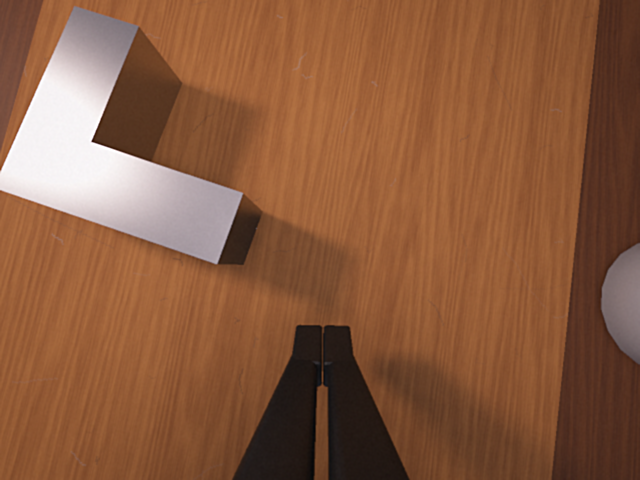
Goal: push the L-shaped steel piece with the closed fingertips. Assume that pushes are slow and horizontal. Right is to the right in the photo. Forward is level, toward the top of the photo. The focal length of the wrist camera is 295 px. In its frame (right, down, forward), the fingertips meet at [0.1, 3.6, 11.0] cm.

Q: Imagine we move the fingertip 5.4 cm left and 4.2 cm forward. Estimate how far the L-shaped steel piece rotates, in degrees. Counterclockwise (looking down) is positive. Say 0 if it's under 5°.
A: 0

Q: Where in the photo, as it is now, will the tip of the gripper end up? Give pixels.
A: [183, 224]

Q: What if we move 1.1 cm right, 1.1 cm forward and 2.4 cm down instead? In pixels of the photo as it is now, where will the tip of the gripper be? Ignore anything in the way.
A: [347, 298]

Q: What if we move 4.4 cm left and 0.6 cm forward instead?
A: [206, 318]

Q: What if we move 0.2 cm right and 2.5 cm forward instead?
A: [328, 269]

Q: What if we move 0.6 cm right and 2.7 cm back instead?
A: [340, 411]

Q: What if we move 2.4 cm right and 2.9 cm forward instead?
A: [386, 258]

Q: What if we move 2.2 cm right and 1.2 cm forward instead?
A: [382, 303]
